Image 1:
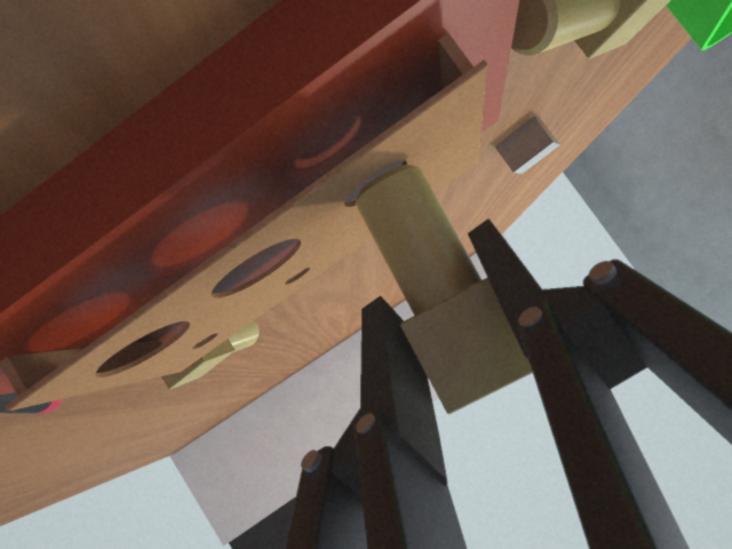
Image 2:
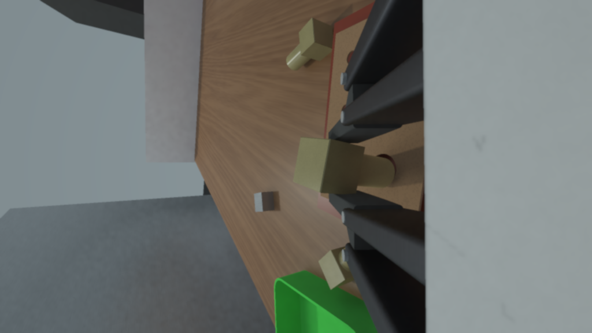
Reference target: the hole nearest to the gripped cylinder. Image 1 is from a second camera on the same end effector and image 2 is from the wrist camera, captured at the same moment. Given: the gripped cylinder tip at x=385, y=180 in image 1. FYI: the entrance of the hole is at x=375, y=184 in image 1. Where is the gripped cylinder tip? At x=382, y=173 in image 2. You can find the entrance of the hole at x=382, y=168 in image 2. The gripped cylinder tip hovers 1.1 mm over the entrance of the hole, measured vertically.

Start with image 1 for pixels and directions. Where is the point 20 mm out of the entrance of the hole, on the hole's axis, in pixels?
x=415, y=242

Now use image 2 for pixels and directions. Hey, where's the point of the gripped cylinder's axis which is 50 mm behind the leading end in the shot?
x=327, y=165

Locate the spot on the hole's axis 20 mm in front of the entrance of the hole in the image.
x=362, y=169

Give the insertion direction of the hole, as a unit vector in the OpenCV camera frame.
[0.84, 0.00, 0.54]

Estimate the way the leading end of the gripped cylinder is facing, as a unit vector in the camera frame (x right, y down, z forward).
[0.84, 0.11, 0.54]

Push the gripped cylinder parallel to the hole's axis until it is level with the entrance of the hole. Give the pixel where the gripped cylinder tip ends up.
x=383, y=173

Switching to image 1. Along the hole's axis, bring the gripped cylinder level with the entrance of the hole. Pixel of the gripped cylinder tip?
x=382, y=177

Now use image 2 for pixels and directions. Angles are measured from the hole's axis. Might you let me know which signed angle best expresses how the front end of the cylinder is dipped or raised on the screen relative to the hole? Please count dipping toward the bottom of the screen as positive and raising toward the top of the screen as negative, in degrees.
+7°
